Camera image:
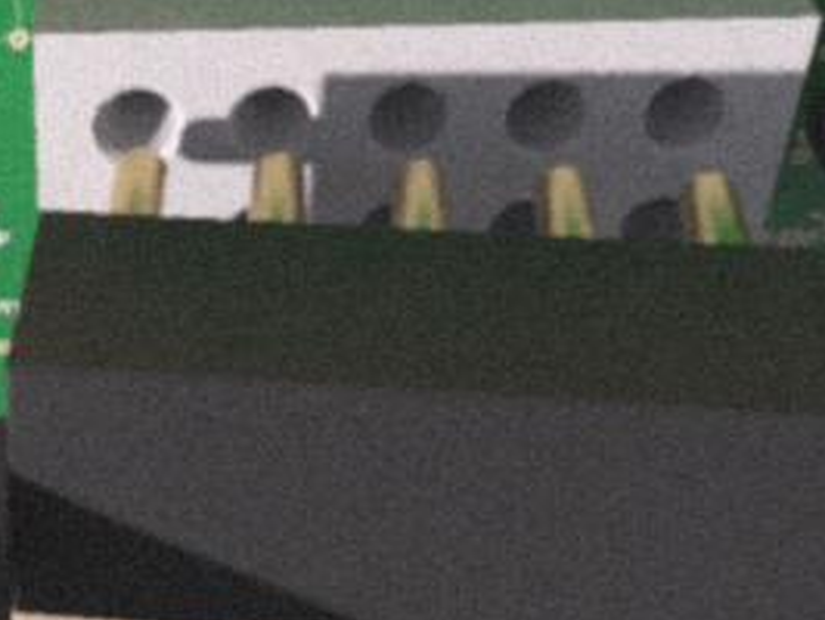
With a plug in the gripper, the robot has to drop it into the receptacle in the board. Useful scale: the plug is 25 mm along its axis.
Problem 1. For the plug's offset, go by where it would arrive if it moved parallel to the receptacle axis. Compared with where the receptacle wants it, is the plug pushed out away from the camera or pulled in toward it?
Pushed out
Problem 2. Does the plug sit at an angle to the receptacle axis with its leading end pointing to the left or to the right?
right
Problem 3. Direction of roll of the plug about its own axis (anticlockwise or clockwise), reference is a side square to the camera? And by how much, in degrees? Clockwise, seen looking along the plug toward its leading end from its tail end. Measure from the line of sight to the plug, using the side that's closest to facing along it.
8.8 degrees clockwise
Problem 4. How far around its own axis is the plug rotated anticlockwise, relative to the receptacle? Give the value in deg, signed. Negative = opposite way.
-1.0
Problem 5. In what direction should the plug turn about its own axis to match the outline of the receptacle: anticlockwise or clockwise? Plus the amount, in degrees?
1.0 degrees anticlockwise
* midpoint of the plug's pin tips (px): [409, 241]
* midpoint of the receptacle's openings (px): [402, 180]
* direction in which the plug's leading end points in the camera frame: [0.15, -0.68, 0.72]
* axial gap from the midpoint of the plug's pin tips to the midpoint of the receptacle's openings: 4.8 mm
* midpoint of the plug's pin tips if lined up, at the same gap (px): [411, 223]
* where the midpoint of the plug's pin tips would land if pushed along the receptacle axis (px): [400, 198]
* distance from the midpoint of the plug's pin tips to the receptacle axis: 1.2 mm
